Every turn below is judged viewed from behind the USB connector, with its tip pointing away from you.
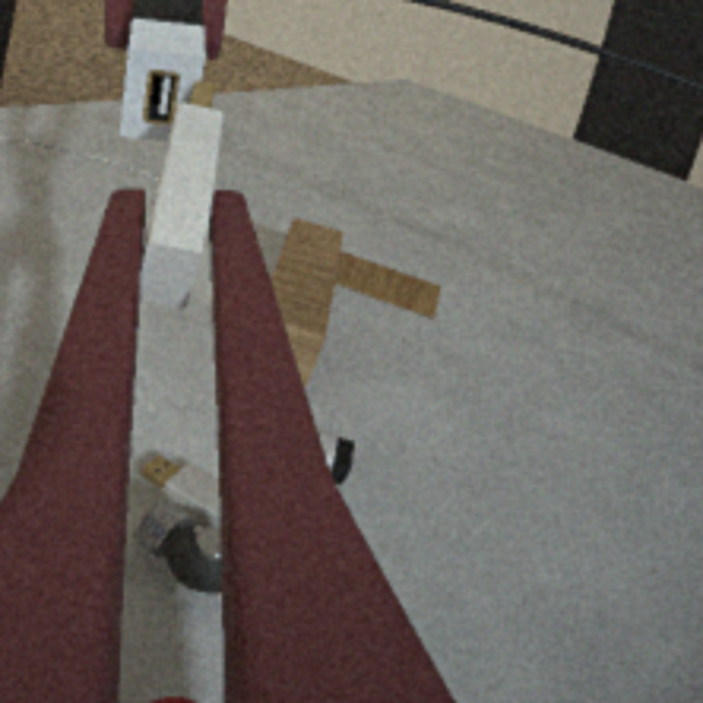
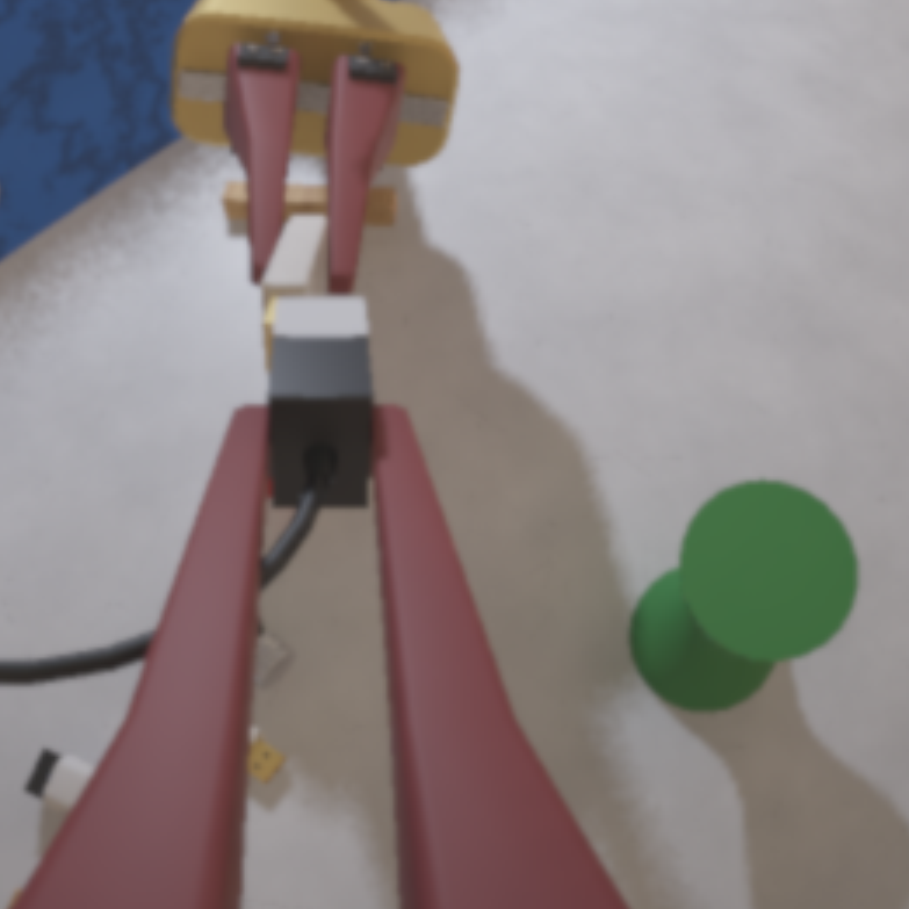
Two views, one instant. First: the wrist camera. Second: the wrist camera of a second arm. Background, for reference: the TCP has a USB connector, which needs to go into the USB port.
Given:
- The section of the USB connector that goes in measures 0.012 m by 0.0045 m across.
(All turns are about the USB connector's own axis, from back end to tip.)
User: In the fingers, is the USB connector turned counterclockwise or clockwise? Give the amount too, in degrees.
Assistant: clockwise, 9°
